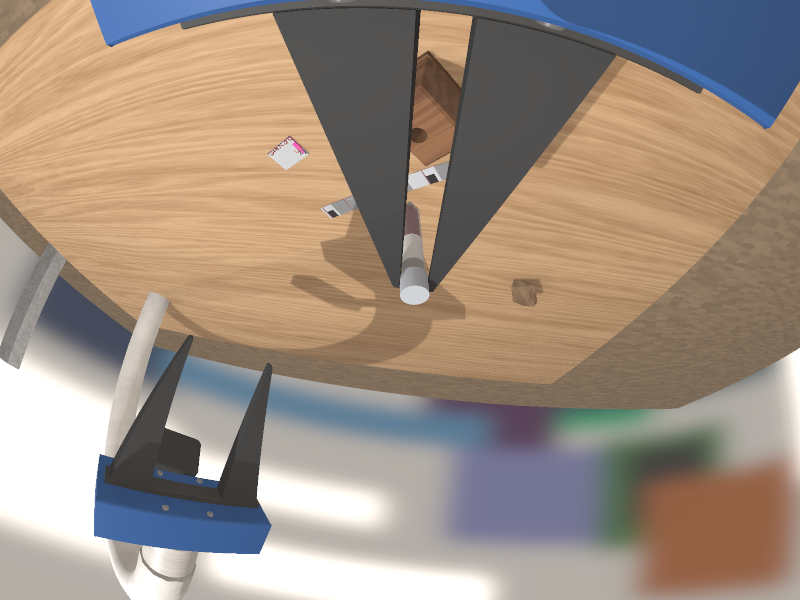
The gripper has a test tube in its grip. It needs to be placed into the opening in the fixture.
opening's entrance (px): (417, 136)
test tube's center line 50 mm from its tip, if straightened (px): (397, 278)
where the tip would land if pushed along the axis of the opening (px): (416, 161)

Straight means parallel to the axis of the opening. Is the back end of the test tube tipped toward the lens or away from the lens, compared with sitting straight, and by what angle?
Toward the lens, 12°

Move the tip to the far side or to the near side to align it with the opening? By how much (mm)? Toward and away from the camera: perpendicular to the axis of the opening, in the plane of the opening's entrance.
near side, 19 mm

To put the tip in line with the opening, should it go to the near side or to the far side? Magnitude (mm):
near side, 19 mm
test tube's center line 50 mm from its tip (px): (413, 266)
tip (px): (409, 203)
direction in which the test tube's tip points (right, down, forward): [-0.01, -0.77, 0.64]

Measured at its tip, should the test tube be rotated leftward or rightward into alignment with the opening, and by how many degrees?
Rightward, 7°

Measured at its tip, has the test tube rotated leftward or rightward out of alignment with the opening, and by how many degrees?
Leftward, 7°
